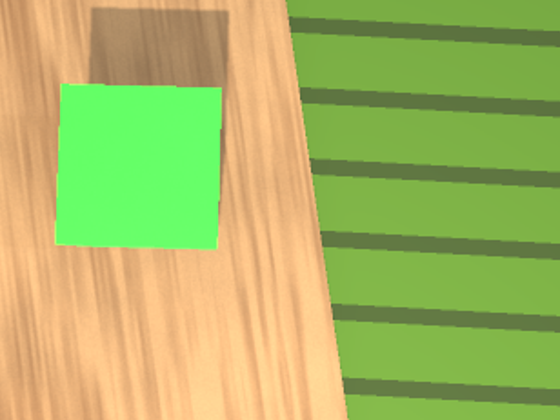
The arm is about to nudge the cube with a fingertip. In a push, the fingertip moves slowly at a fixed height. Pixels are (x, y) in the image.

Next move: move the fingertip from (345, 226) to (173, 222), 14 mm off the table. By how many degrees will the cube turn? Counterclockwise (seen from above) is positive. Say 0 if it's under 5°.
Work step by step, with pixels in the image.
In the image, it goes mostly left.
The center of mass is at (146, 175). Projected to the push's height, it's at (149, 178).
The push's line passes below the center of mass.
Pushing left, below the center of mass, turns it clockwise.
Answer: -35
